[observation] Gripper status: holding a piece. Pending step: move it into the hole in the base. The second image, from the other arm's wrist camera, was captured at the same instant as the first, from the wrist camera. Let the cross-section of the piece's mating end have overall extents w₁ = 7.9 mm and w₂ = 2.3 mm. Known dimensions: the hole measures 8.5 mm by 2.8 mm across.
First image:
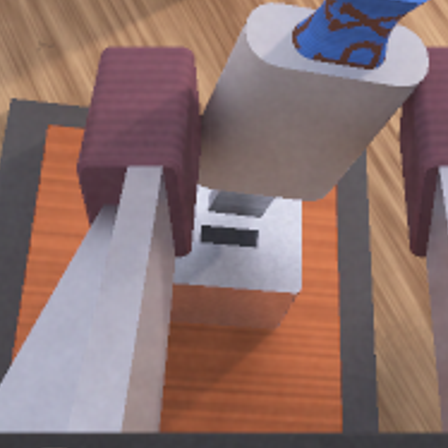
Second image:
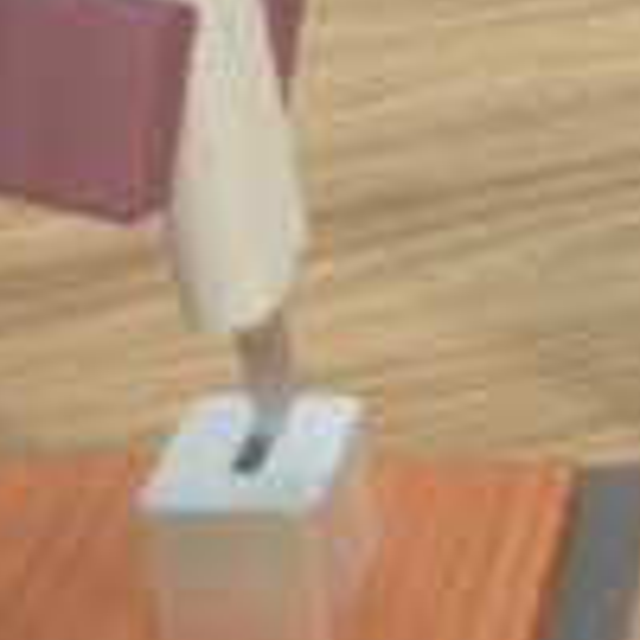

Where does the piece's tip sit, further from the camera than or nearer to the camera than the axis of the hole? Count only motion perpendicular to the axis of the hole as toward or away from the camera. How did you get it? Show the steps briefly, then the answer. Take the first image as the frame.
The first image: leading end at (234, 207), hole at (229, 236)
The second image: leading end at (279, 414), hole at (252, 451)
Let g be the gap along the axis, d the offset away from the first image's camera, and s the offset to the right in the first image
s ≈ -0.8 mm
In the first image it looks 4.0 mm out along the axis: 0.45 g + 0.89 d + 0.01 s = 4.0
In the second image it looks 2.9 mm out along the axis: 0.9 g - 0.24 d - 0.37 s = 2.9
Solving: g = 3.6 mm, d = 2.7 mm
Final answer: further

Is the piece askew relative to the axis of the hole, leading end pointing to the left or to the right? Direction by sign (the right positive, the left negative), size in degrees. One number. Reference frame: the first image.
-5

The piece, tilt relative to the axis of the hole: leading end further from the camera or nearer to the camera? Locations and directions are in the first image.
further

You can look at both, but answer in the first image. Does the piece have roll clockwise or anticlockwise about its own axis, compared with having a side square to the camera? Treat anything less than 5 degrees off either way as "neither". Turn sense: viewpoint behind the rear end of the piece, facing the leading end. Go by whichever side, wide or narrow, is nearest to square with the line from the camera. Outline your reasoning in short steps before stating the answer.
Across its leading end, its midline runs from (207, 204) to (260, 211)
Square to the camera, that would run from (211, 193) to (257, 222)
So it's rolled about 28° anticlockwise
Final answer: anticlockwise
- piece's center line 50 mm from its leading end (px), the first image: (353, 22)
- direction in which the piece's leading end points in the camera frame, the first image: [-0.30, 0.45, 0.84]
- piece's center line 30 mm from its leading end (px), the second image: (208, 95)
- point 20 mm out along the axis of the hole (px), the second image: (225, 240)
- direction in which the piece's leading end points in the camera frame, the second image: [0.16, 0.80, 0.59]
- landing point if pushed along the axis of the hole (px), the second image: (283, 451)
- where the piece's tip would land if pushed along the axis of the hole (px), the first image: (230, 218)
